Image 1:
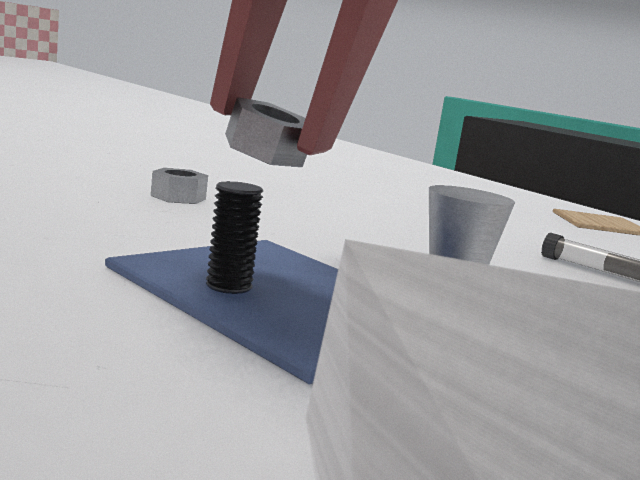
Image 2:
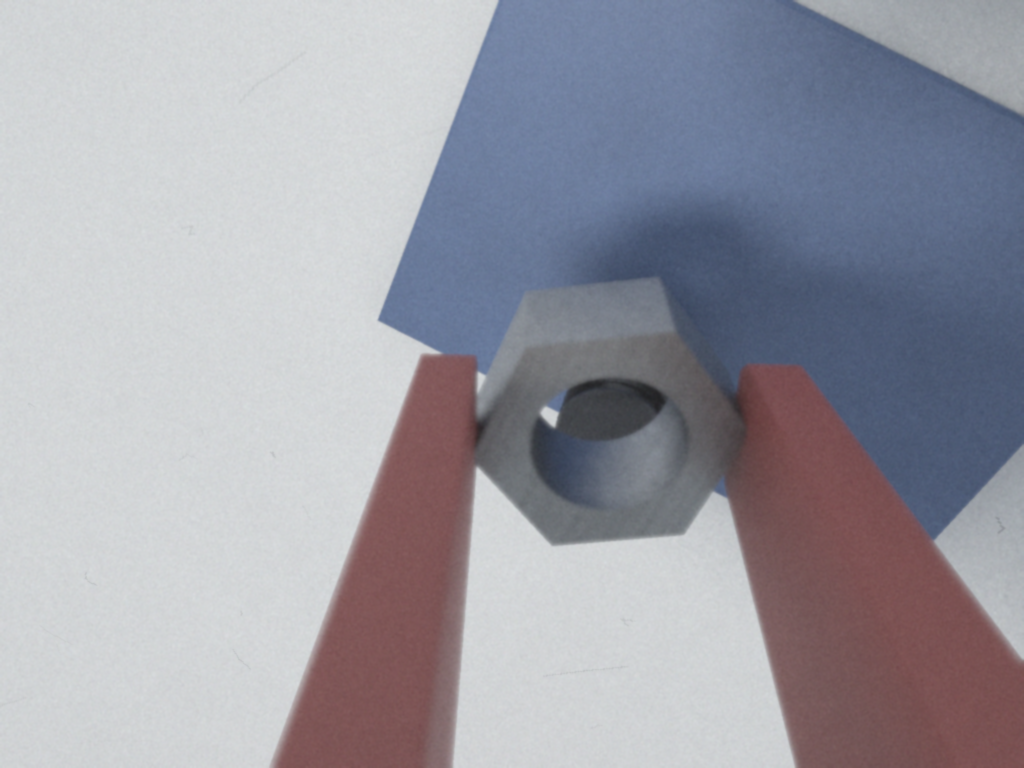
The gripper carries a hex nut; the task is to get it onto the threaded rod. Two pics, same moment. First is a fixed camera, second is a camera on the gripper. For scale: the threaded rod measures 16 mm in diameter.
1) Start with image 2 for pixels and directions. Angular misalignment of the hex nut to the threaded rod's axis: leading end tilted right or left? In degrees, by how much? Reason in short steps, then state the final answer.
Leading end at [601, 381]
10 mm back along its center line: [607, 427]
If it were straight, that would be at [585, 424]
The difference has a component of 21.3 px right
At about 9.23 px/mm, that's 21.3 / 9.23 = 2.3 mm
Its tail end leans asin(2.3 / 10) = 13° that way, so its leading end points left
Answer: 13° left
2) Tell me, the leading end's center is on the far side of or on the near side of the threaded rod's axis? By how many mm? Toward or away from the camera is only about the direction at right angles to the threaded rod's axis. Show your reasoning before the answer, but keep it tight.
Image 2: leading end at [601, 381], threaded rod at [609, 440]
Image 1: leading end at [263, 151], threaded rod at [240, 186]
Let g be the gap along the axis, d the offset away from image 2's camera, and s the offset to the right in image 2
s ≈ -3.3 mm
In image 2 it looks -6.3 mm out along the axis: 0.54 g + 0.84 d + 0.02 s = -6.3
In image 1 it looks 12.7 mm out along the axis: 0.98 g - 0.14 d - 0.12 s = 12.7
Solving: g = 10.5 mm, d = -14.2 mm
Answer: 14.2 mm to the near side
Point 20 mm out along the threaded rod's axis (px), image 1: [247, 124]
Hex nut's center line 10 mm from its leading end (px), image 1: [272, 123]
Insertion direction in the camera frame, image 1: [-0.14, 0.96, 0.25]
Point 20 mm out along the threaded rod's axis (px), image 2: [582, 529]
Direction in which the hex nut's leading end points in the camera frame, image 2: [0.02, -0.50, 0.86]
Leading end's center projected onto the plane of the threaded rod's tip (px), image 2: [614, 344]
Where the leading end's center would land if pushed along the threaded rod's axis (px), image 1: [259, 181]
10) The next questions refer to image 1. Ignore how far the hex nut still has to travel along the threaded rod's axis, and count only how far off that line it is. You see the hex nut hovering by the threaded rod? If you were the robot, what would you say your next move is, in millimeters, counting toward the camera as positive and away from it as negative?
+13.1 mm
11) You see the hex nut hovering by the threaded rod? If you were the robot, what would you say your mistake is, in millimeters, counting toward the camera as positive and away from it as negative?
-13.1 mm
